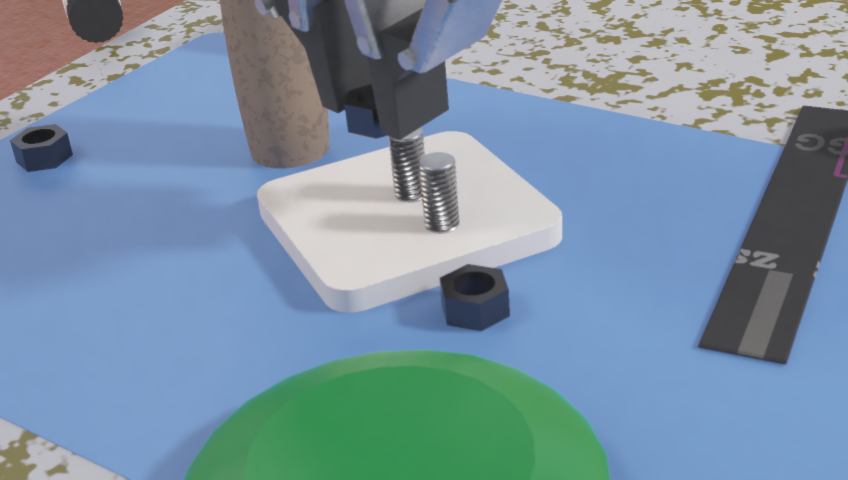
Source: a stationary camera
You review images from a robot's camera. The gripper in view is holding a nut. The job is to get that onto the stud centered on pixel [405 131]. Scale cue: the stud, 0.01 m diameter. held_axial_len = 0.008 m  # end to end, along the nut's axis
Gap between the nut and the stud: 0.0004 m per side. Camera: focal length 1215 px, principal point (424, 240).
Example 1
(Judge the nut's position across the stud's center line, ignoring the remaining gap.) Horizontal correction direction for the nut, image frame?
right
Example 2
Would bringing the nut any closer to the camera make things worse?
Yes
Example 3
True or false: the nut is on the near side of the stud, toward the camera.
True
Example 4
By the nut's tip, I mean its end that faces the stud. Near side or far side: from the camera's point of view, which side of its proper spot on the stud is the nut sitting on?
Near side
